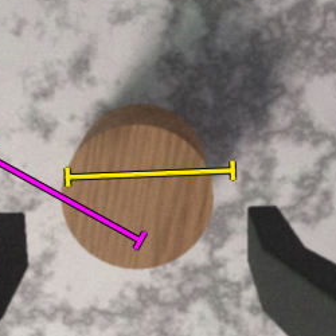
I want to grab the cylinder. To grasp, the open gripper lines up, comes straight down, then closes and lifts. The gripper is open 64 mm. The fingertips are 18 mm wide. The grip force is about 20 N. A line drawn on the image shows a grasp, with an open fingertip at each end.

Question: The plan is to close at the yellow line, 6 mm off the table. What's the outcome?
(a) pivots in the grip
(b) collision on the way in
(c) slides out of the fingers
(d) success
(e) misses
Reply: d
